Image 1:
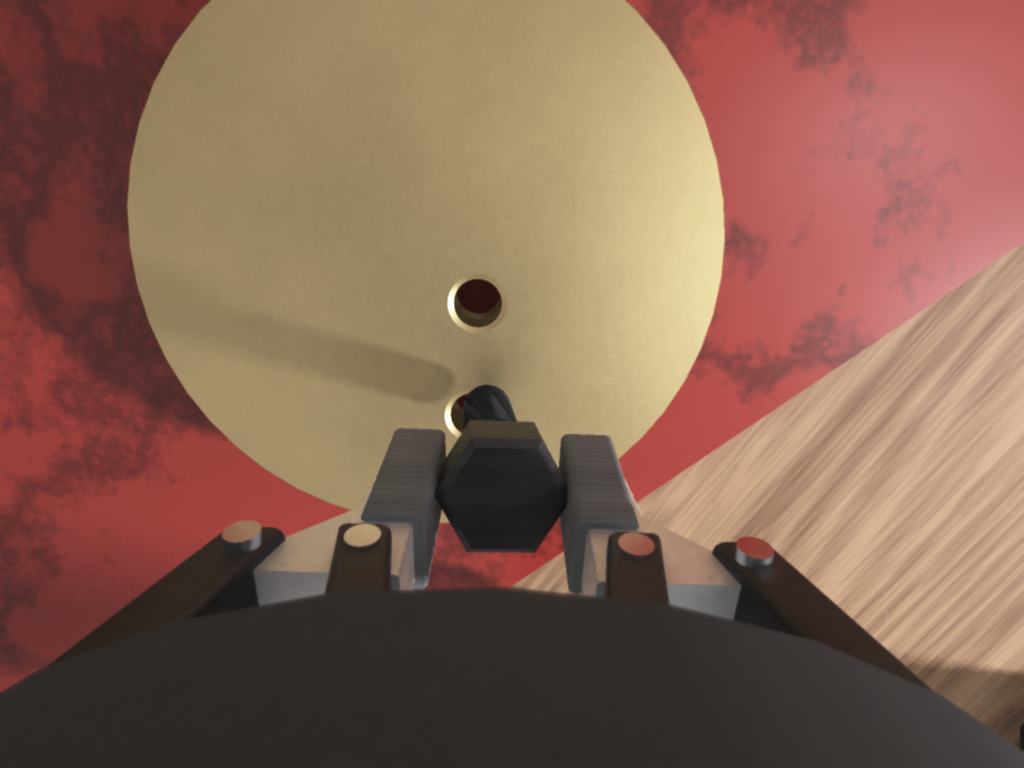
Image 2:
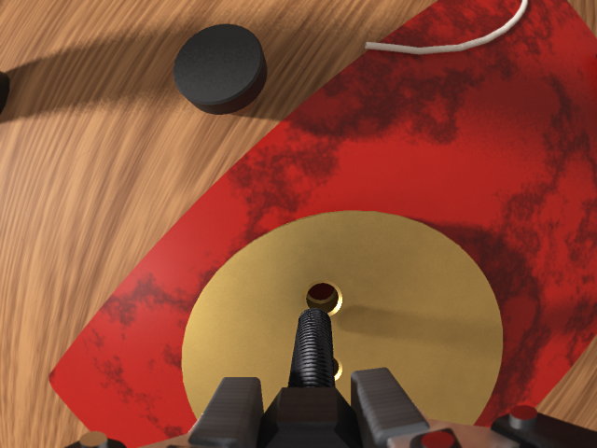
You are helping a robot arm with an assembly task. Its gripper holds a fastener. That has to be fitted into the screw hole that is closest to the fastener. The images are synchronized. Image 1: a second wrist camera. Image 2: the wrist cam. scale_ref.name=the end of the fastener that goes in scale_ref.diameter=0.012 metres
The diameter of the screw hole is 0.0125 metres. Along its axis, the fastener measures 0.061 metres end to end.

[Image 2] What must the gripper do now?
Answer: Tilt the fastener's back end 3° right and 6° to the near side, pivoting on its leading end. Move the fastener 3.8 mm right and 5.6 mm to the near side. Then slide it straight in.
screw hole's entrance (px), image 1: [473, 415]
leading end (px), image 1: [486, 406]
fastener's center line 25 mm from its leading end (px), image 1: [492, 434]
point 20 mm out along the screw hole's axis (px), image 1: [471, 444]
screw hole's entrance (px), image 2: [322, 299]
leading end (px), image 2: [314, 322]
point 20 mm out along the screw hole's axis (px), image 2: [325, 316]
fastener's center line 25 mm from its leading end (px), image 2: [312, 360]
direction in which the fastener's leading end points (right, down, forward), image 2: [0.07, -0.16, 0.99]
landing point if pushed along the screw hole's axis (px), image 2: [314, 314]
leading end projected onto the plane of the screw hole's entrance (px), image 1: [486, 395]
